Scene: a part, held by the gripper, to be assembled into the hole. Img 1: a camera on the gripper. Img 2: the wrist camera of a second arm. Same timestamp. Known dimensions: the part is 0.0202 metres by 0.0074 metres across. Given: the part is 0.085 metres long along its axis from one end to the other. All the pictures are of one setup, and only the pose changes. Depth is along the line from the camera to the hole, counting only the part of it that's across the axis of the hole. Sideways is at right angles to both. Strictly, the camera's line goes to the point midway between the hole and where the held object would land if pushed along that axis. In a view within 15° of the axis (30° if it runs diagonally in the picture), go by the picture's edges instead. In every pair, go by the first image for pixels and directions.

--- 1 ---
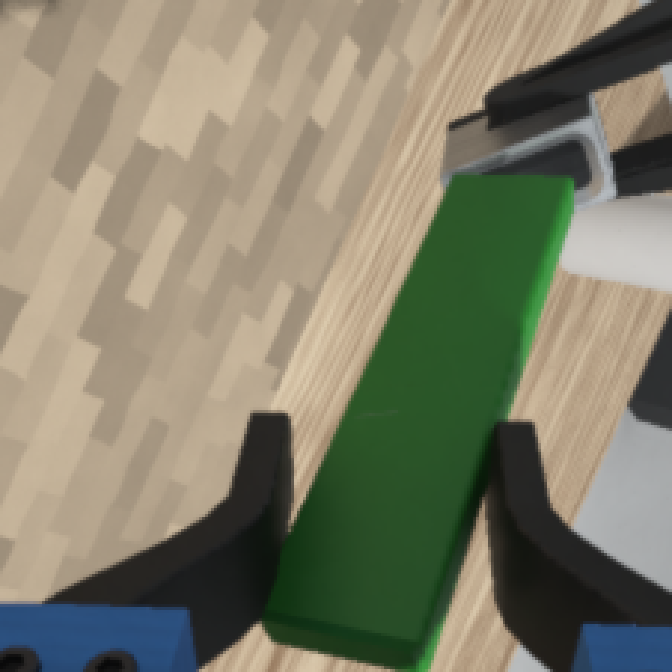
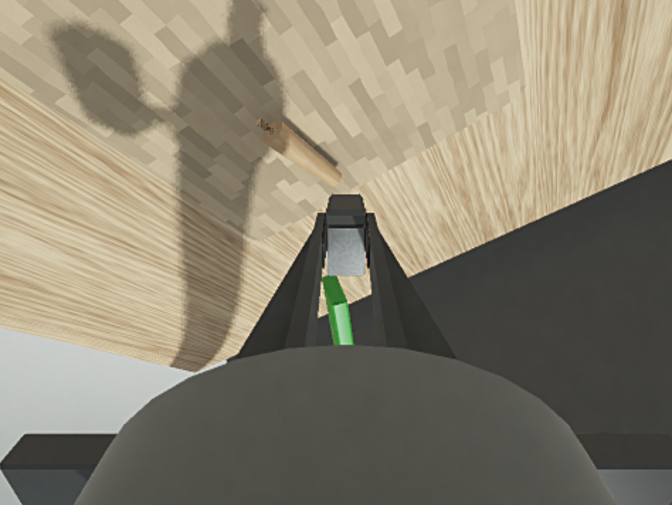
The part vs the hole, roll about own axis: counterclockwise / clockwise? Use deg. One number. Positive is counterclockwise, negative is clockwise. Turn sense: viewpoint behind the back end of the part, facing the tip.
-16.3
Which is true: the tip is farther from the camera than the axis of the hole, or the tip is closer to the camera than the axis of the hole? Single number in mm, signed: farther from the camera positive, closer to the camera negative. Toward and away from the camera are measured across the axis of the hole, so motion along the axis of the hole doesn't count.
-5.1
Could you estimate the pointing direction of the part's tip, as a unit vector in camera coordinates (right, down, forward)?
[0.31, -0.77, 0.55]

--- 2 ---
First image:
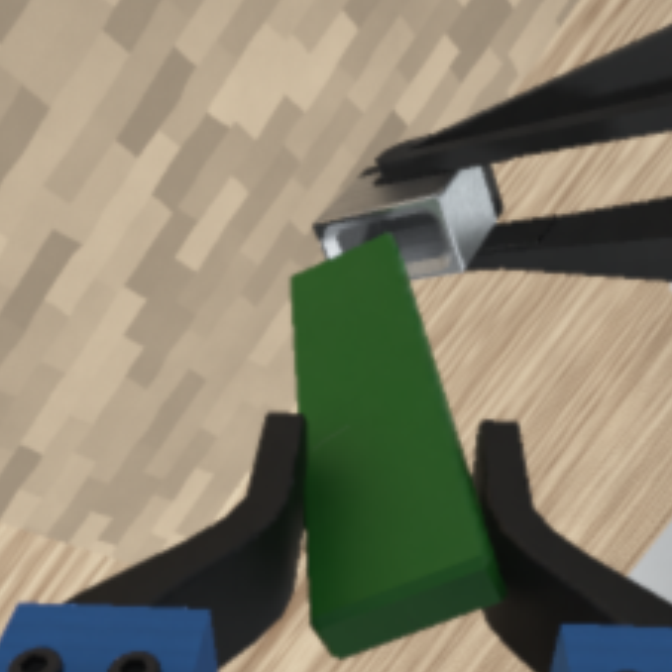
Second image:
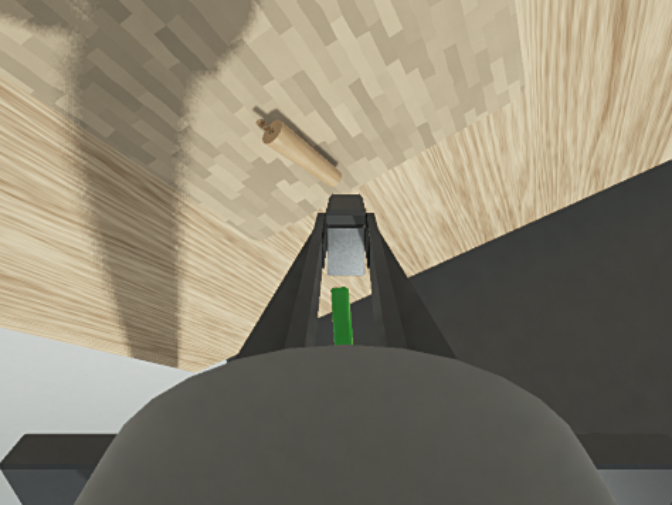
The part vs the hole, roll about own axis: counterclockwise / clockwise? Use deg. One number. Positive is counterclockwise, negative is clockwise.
1.1
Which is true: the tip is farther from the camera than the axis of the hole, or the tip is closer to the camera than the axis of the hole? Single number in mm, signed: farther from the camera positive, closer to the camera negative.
-0.6
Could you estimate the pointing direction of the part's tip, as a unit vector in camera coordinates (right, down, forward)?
[-0.11, -0.61, 0.79]

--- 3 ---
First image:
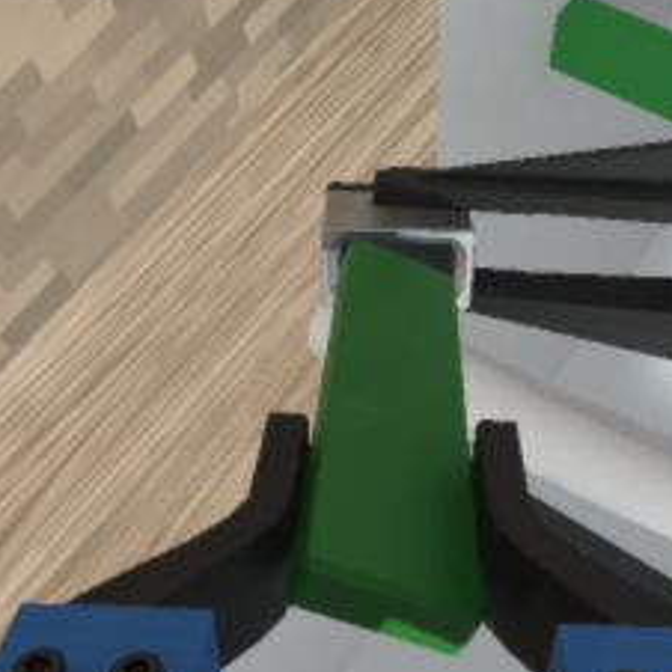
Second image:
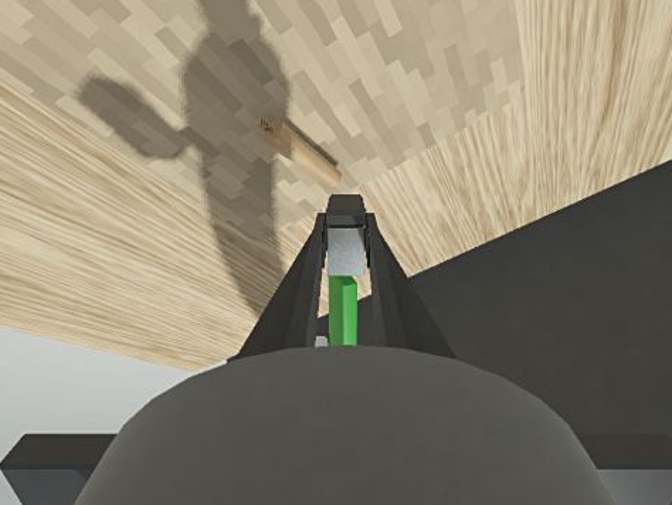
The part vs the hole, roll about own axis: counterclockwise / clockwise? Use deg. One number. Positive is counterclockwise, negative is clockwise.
-21.2
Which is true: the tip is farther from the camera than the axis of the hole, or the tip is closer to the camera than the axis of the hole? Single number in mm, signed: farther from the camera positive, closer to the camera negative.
-1.9
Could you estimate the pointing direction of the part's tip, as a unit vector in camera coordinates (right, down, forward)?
[0.03, -0.60, 0.80]

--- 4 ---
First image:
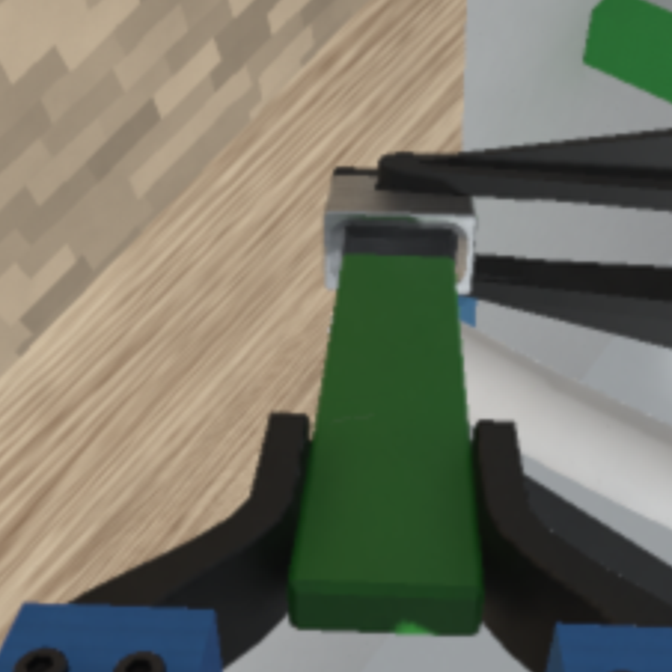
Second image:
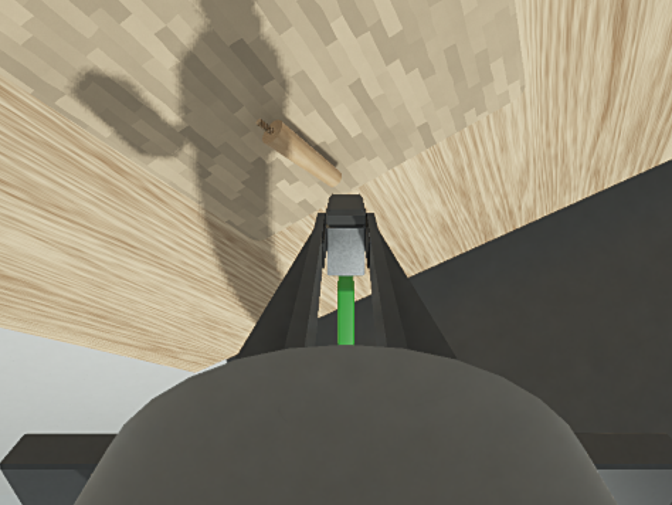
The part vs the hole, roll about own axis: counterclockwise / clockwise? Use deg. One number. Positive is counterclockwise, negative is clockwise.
0.0
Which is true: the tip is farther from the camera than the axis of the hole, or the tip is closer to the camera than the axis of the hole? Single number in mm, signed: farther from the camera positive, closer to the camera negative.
0.0
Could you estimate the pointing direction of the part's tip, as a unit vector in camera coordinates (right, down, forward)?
[0.03, -0.60, 0.80]
